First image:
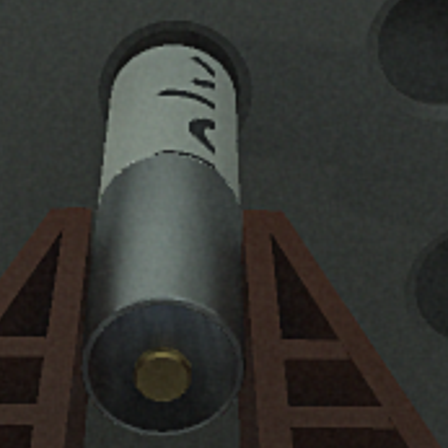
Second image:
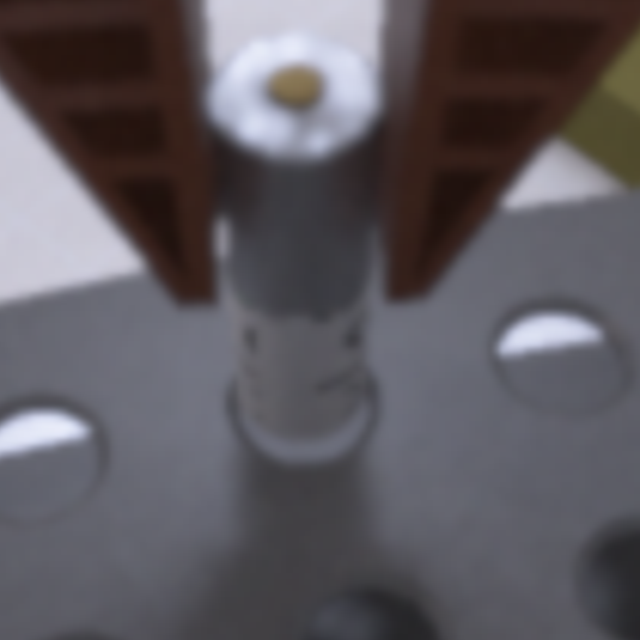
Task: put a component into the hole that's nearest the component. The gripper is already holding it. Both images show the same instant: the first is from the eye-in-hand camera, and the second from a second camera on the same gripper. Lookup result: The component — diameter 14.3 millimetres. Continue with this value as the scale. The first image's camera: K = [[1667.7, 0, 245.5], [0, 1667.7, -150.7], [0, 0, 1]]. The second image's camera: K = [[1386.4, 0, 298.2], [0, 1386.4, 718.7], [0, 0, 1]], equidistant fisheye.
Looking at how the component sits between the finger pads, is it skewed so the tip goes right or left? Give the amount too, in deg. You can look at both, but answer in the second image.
right, 1°
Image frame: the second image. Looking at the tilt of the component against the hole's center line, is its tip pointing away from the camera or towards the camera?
away
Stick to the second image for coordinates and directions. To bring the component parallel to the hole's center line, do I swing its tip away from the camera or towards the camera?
towards
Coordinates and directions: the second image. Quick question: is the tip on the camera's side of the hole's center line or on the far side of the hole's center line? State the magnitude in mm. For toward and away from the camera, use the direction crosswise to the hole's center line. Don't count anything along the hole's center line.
far side, 0.1 mm
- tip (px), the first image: (173, 100)
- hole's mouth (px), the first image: (175, 93)
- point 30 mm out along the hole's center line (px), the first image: (173, 205)
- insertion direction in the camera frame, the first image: [-0.03, -0.22, 0.97]
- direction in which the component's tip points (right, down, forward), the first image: [-0.02, -0.32, 0.95]
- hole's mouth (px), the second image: (304, 401)
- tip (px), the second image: (301, 387)
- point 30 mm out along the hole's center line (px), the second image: (302, 226)
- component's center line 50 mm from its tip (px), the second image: (296, 91)
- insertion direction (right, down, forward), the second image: [0.01, 0.37, 0.93]
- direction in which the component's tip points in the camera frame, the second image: [0.01, 0.27, 0.96]
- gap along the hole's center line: 2.6 mm
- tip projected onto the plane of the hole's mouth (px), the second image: (301, 400)
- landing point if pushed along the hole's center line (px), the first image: (173, 92)
